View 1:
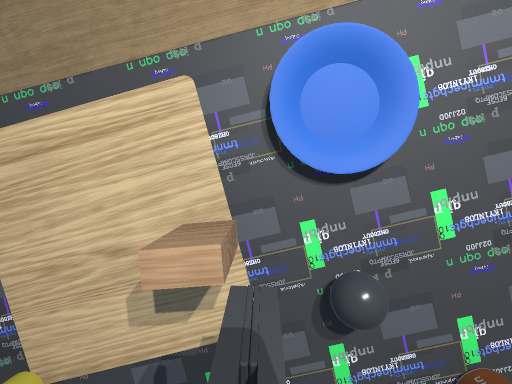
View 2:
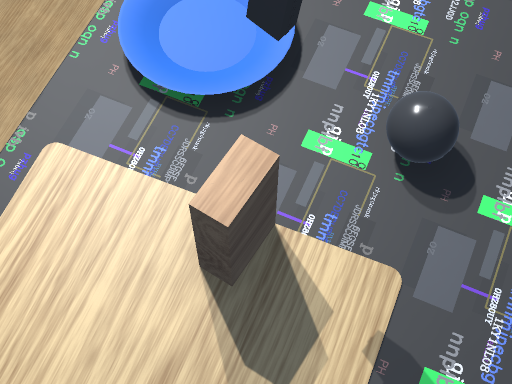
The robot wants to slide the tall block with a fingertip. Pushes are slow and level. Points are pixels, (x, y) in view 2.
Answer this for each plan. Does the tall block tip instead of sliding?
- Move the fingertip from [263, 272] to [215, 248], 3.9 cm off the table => No
